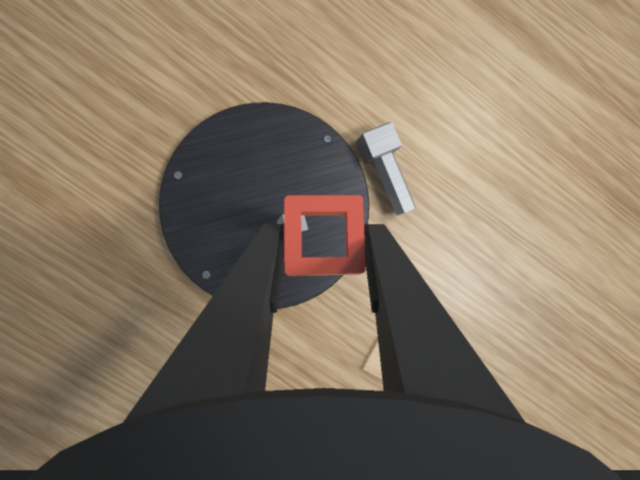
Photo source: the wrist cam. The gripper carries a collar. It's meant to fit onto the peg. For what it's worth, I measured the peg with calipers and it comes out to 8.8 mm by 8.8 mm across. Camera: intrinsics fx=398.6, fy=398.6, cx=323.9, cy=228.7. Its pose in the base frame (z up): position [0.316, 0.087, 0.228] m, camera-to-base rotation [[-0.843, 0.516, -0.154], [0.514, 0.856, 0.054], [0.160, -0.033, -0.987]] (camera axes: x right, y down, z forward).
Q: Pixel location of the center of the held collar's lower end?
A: x=323, y=237
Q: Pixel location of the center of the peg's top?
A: x=295, y=222
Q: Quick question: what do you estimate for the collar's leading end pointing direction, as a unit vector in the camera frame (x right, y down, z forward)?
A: [-0.06, 0.18, 0.98]
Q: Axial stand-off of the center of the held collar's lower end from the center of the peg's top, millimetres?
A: Hard to tell from nearly end-on: about 32 to 50 mm. A side view would settle it.
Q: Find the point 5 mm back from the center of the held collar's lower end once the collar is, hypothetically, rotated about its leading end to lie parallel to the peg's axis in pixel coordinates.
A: x=326, y=236
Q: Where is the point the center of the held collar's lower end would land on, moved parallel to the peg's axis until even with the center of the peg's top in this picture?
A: x=306, y=238
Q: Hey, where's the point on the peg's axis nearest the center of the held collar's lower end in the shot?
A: x=308, y=214
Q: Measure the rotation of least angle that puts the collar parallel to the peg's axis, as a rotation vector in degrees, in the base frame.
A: [-10, -1, 0]
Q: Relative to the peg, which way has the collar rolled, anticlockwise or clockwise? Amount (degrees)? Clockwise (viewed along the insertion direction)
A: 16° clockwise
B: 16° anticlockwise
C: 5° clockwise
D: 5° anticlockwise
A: A
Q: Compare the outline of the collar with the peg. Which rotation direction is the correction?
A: Counterclockwise
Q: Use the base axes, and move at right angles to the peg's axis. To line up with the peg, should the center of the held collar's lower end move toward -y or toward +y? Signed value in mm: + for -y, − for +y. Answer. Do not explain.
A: 8.4
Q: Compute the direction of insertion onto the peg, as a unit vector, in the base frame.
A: [0.00, 0.00, -1.00]
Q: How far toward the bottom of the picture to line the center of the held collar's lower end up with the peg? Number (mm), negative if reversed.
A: -6.9
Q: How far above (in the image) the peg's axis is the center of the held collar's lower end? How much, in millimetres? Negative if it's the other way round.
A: -6.9
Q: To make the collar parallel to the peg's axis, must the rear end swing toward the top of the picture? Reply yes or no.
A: No
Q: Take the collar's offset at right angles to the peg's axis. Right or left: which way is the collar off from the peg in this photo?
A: It's off to the right.
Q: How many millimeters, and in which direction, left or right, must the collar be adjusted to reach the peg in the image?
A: 4.8 mm, left
